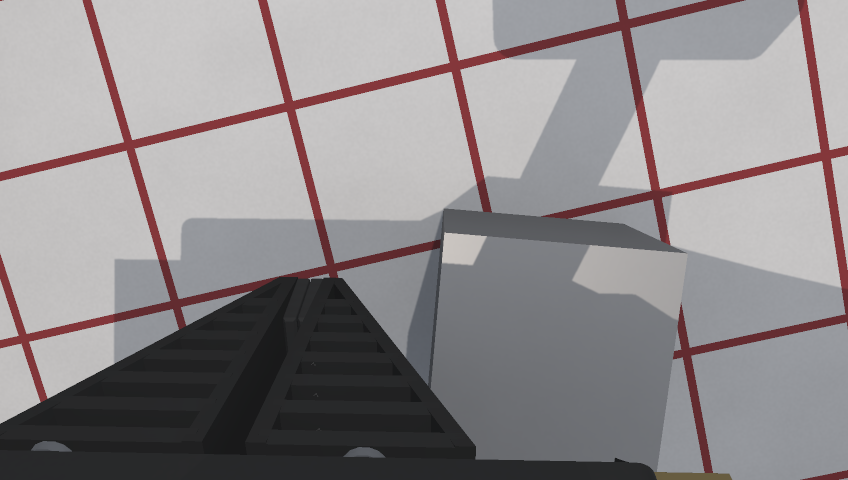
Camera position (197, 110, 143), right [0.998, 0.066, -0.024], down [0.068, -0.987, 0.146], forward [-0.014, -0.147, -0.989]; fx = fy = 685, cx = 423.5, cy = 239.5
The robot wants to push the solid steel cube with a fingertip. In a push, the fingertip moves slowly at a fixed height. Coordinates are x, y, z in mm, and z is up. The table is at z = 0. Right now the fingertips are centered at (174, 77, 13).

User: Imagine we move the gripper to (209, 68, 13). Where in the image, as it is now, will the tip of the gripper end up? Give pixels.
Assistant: (483, 356)

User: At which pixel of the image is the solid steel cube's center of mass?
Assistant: (536, 327)

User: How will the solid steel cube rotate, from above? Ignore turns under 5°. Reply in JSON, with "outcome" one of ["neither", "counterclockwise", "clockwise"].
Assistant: {"outcome": "counterclockwise"}
